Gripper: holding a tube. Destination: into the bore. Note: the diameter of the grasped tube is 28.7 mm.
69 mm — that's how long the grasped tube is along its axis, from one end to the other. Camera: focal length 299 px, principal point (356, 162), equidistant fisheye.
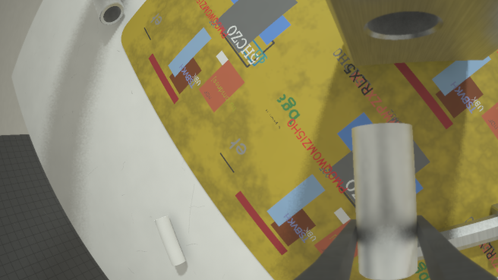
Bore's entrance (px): (403, 27)
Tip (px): (381, 127)
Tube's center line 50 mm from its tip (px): (387, 233)
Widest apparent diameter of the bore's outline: 72 px
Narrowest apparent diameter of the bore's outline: 25 px
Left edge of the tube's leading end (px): (352, 129)
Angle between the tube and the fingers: 84 degrees
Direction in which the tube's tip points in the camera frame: [-0.05, -1.00, 0.03]
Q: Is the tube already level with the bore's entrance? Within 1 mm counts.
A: No
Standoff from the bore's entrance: 39.3 mm
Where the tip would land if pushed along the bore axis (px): (375, 47)
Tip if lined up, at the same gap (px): (412, 123)
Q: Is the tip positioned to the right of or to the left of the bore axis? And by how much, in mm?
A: Left, 13.3 mm
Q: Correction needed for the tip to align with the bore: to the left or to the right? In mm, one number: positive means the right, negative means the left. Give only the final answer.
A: 13.3
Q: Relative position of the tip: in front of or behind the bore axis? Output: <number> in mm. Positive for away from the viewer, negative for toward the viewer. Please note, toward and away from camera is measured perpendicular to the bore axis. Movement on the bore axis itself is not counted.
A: 25.6
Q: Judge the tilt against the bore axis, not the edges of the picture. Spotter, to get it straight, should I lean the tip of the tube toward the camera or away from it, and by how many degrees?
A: Toward the camera, 6°
